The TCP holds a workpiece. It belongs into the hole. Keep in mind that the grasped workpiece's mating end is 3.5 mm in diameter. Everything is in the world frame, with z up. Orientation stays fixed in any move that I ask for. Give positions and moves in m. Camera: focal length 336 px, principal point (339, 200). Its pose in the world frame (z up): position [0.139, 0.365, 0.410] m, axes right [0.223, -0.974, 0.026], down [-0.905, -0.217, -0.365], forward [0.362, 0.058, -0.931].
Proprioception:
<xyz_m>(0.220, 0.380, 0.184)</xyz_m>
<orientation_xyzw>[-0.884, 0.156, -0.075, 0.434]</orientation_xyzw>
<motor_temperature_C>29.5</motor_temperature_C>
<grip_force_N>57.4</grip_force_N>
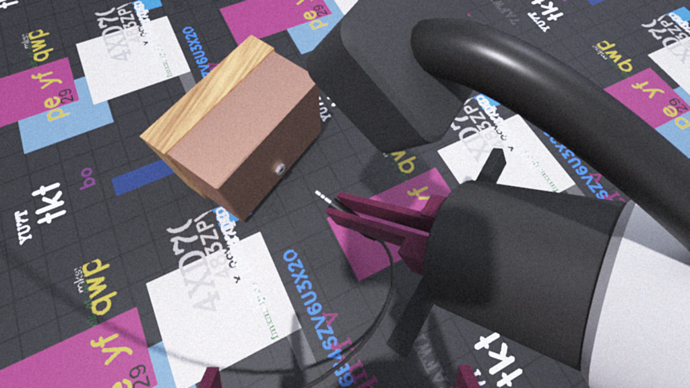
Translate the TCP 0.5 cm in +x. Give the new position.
(0.225, 0.380, 0.184)
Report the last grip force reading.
57.4 N
